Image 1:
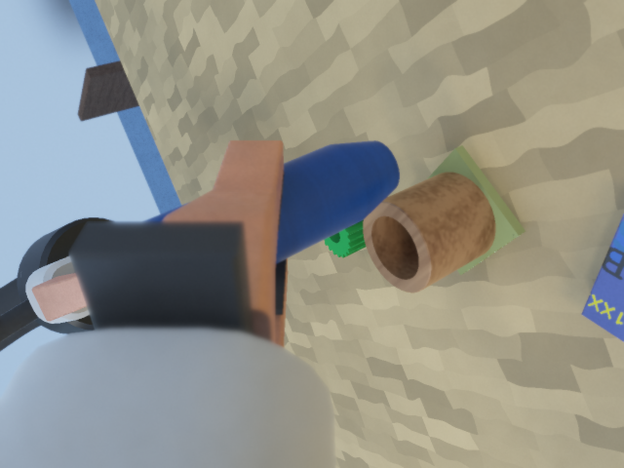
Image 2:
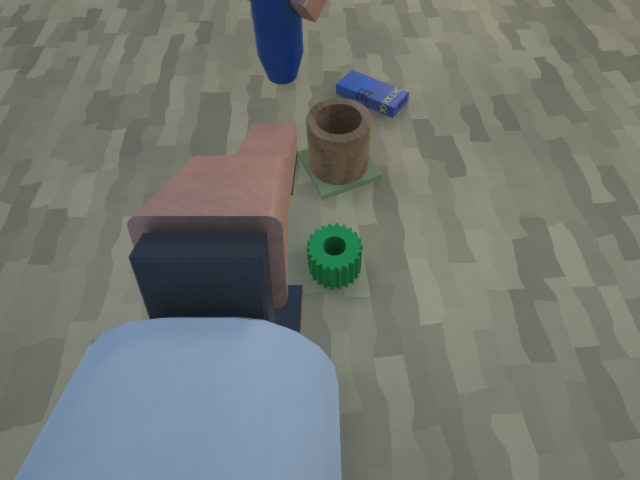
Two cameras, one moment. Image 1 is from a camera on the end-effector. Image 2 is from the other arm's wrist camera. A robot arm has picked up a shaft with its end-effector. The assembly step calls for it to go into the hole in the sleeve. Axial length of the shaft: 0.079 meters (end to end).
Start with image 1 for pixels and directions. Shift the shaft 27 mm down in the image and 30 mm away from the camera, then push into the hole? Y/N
Yes. It's already straight, so go ahead.
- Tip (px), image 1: [381, 166]
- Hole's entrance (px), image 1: [394, 248]
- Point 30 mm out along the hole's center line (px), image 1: [330, 281]
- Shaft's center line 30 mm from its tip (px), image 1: [303, 202]
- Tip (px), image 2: [282, 74]
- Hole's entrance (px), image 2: [338, 118]
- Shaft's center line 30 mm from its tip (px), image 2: [277, 23]
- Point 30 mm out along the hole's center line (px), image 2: [338, 70]
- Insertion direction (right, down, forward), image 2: [0.03, 0.57, 0.82]
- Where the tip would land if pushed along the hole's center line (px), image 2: [284, 91]
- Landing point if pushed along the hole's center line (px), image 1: [407, 155]
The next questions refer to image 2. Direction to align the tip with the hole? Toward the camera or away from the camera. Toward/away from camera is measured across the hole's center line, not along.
Toward
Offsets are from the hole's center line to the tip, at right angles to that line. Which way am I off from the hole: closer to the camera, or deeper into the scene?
Deeper into the scene.
